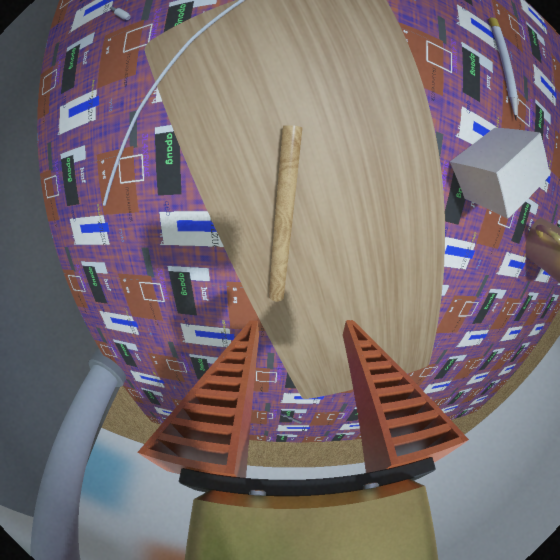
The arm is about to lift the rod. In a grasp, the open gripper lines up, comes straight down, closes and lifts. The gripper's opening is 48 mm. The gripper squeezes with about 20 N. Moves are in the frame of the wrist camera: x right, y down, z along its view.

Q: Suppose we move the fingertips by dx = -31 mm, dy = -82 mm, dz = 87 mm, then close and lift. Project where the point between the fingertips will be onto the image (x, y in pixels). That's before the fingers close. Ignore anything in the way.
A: (260, 221)

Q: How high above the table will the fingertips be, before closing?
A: 5 mm

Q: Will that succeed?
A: No
